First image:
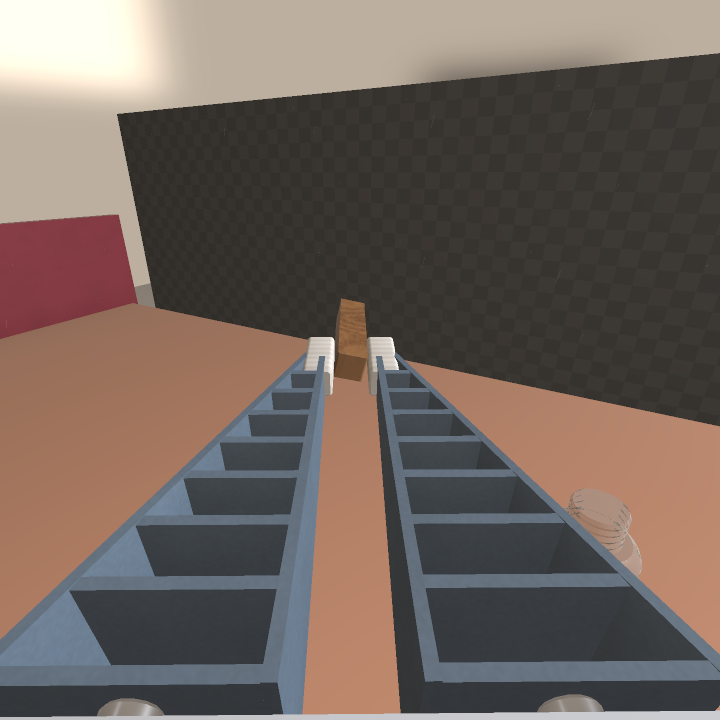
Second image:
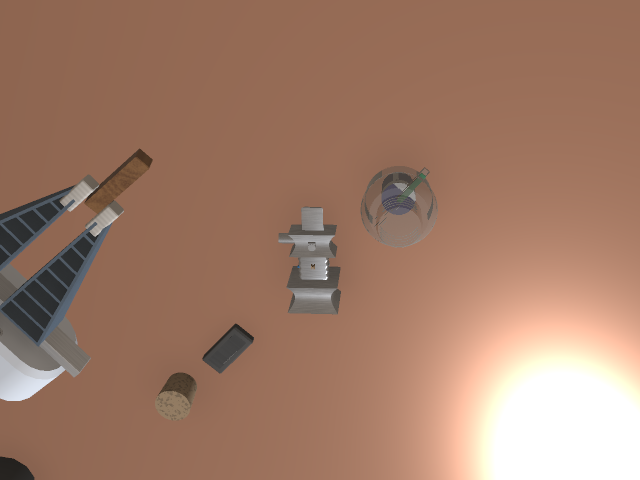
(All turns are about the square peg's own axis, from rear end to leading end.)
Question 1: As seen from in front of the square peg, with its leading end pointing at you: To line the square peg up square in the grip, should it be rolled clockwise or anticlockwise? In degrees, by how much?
13° clockwise
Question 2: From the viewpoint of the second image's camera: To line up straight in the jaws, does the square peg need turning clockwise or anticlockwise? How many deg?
13° clockwise
